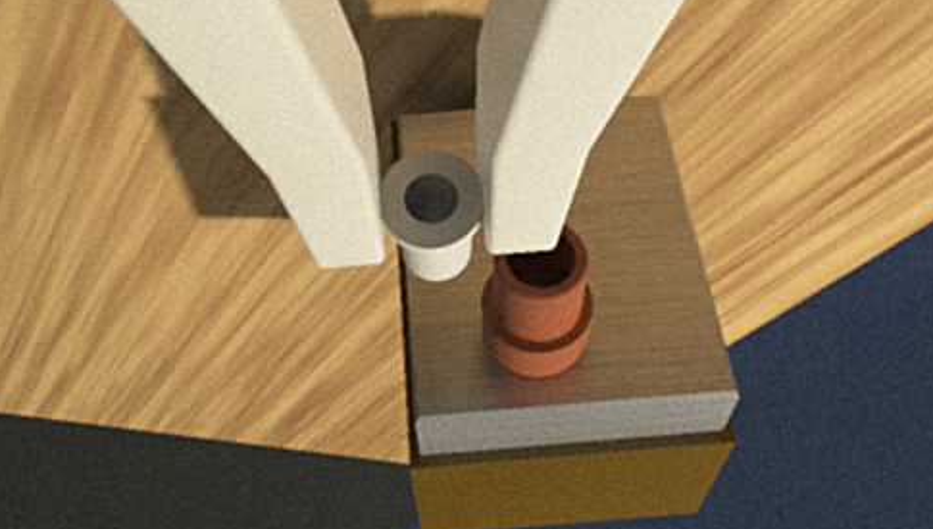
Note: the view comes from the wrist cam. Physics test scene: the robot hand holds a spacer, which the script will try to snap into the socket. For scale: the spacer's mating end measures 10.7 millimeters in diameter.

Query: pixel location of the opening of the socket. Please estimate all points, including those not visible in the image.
[540, 257]

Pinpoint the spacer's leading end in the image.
[436, 247]

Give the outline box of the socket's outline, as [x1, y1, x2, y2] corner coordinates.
[505, 227, 576, 288]

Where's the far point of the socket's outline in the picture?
[539, 227]

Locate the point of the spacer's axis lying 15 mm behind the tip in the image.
[432, 211]

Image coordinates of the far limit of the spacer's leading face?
[437, 214]

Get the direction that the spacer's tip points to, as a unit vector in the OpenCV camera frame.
[0.04, 0.40, 0.92]

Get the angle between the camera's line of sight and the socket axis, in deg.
31°

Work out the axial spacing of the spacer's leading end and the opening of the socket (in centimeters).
0.7 cm

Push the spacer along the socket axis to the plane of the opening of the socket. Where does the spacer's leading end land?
[438, 271]

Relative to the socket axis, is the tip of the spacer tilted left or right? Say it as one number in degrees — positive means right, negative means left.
-1

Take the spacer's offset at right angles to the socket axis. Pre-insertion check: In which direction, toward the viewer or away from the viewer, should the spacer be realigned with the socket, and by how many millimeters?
Away from the viewer, 3 mm

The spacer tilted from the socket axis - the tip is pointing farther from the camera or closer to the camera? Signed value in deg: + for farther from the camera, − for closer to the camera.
12

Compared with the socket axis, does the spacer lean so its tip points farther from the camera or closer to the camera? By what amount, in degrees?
farther, 12°
